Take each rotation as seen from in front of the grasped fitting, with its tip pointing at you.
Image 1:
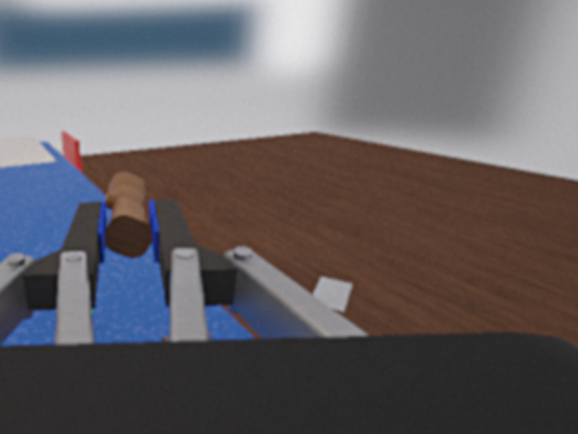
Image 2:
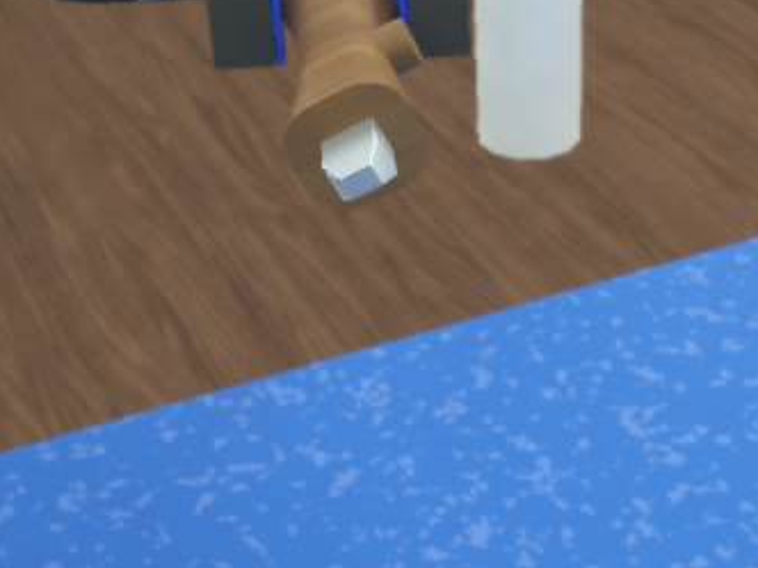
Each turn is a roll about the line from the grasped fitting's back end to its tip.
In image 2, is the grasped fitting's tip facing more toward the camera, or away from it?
Toward

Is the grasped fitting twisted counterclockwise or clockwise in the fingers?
Counterclockwise

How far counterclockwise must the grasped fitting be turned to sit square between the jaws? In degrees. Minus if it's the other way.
-25
